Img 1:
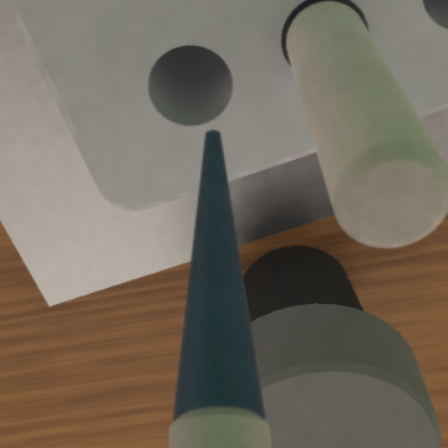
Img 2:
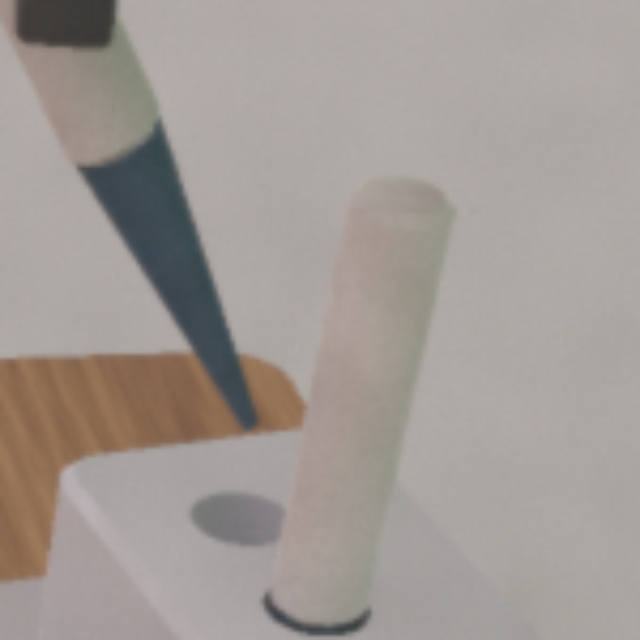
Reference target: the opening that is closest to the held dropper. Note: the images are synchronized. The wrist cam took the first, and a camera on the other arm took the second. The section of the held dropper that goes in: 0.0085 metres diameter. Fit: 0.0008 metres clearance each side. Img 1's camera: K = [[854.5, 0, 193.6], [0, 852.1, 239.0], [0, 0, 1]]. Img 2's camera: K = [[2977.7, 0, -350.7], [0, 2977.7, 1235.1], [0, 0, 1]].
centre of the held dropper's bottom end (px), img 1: [212, 134]
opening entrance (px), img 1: [190, 86]
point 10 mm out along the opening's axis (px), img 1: [190, 118]
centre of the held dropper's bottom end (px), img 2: [251, 425]
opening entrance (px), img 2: [241, 519]
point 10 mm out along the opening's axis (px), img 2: [259, 427]
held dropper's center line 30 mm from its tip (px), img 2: [124, 156]
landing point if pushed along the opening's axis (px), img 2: [231, 531]
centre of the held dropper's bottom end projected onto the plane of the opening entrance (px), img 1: [211, 96]

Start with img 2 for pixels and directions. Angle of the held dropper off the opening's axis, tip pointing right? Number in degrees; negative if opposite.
30.9

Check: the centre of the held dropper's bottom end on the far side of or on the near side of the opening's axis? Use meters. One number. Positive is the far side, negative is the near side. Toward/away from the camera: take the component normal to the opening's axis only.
-0.0027

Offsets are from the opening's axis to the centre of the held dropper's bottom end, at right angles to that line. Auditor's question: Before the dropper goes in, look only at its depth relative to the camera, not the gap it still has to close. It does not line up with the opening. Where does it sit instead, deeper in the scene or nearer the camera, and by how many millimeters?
Nearer the camera, 2.7 mm

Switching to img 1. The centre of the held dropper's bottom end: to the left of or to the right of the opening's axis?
right

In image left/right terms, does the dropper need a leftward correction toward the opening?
Yes

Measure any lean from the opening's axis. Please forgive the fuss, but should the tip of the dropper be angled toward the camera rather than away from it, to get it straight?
No

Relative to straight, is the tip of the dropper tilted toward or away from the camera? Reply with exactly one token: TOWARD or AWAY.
TOWARD
